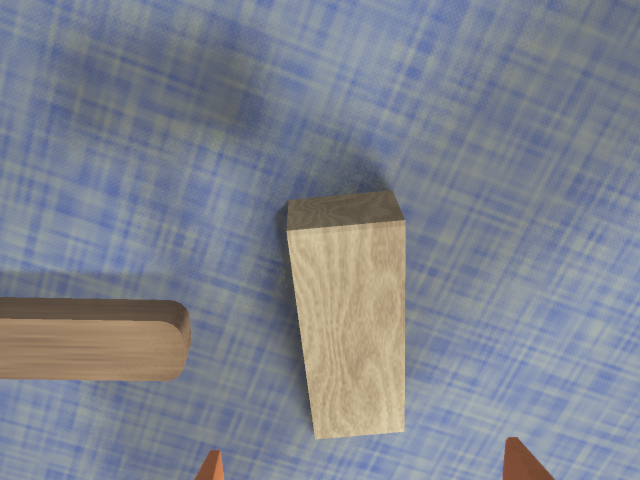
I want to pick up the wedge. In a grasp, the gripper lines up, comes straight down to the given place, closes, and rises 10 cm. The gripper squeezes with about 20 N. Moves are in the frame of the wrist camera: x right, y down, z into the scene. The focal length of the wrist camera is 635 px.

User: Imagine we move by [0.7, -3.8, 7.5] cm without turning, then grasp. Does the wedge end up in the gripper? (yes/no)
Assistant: yes

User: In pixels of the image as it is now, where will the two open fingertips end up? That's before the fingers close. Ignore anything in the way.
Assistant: [275, 291] and [464, 283]

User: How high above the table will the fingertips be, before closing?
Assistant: 1.6 cm
